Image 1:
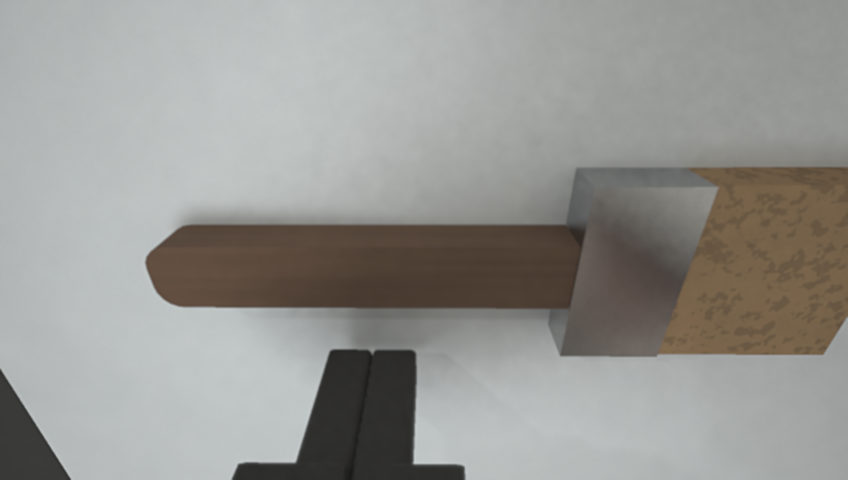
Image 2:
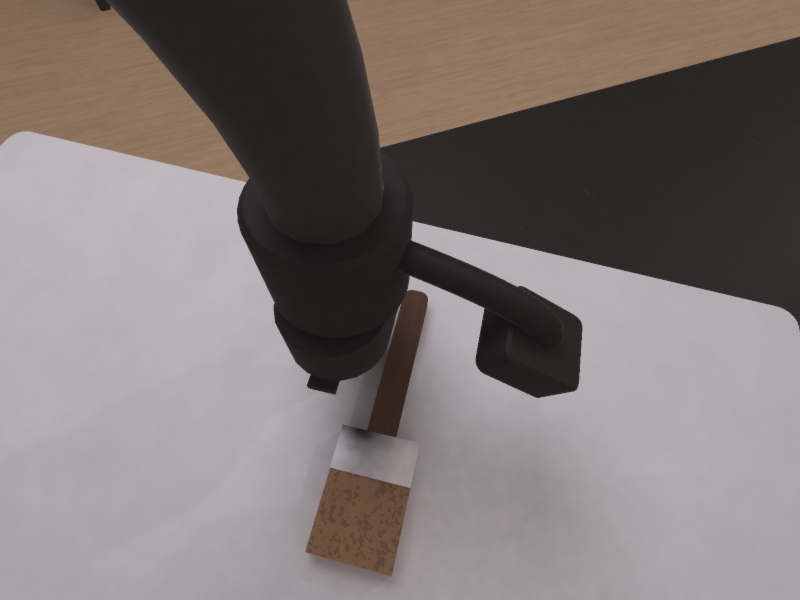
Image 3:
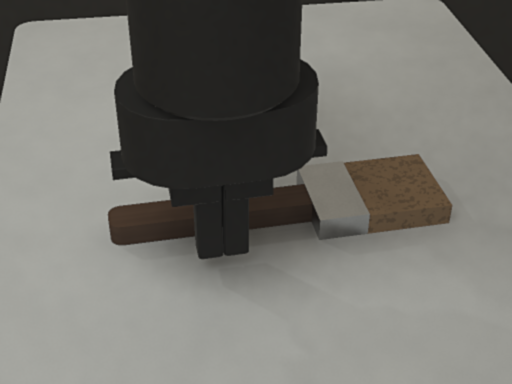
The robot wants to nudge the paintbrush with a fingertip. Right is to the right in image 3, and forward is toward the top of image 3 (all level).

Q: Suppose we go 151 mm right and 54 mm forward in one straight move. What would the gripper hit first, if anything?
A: The paintbrush
